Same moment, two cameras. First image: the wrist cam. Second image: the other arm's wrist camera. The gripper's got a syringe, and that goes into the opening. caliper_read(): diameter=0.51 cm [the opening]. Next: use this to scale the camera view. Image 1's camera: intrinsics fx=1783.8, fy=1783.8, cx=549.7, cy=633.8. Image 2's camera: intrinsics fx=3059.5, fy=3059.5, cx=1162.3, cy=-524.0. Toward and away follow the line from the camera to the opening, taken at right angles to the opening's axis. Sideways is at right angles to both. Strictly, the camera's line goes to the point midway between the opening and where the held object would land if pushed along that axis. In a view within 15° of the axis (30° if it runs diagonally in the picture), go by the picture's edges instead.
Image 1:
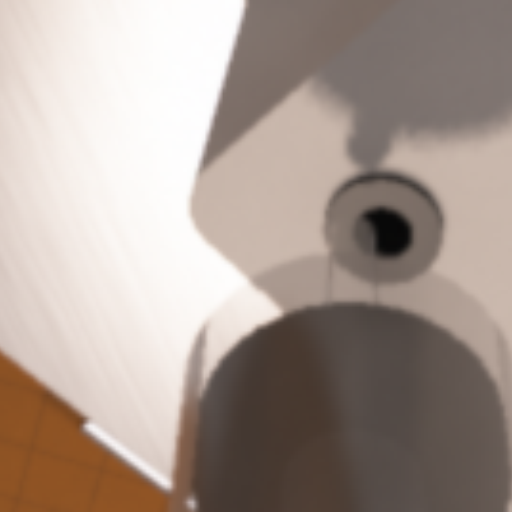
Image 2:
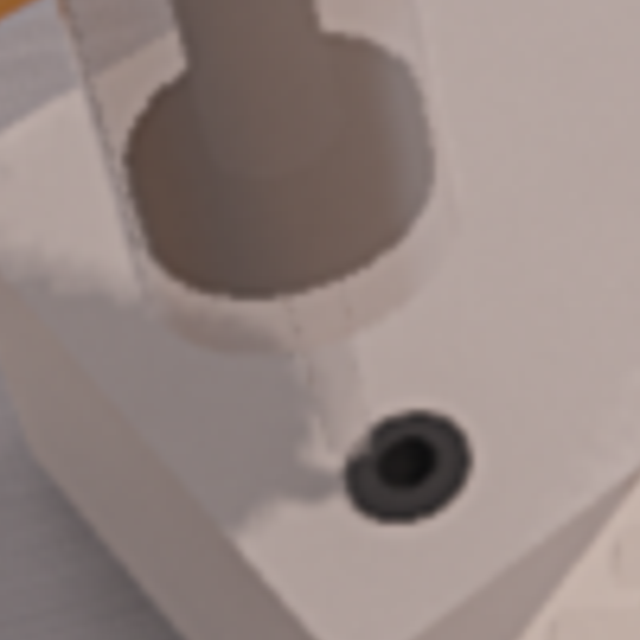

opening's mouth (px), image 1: (383, 233)
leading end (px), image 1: (351, 234)
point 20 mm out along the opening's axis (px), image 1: (365, 371)
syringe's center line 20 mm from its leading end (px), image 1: (352, 374)
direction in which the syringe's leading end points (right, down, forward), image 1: [-0.08, -0.67, 0.74]
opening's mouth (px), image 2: (407, 462)
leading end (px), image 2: (349, 441)
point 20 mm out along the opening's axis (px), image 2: (370, 305)
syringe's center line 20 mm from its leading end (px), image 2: (306, 261)
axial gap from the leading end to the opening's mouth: 6 mm
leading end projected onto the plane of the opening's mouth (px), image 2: (361, 486)
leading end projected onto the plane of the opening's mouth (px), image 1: (357, 197)
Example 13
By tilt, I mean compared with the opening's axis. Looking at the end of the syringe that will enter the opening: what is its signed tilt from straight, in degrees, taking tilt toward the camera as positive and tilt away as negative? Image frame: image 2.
5°
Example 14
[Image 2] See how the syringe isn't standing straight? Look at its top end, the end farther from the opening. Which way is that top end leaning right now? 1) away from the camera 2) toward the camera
1
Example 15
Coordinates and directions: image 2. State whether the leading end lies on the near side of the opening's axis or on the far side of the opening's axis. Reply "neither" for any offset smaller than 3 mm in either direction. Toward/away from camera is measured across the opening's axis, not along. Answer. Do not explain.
neither
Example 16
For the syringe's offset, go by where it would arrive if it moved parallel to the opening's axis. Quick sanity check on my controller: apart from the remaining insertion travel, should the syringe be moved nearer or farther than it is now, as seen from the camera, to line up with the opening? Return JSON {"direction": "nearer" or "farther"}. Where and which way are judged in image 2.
{"direction": "farther"}
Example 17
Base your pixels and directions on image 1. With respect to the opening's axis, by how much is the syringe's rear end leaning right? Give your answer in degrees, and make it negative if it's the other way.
5
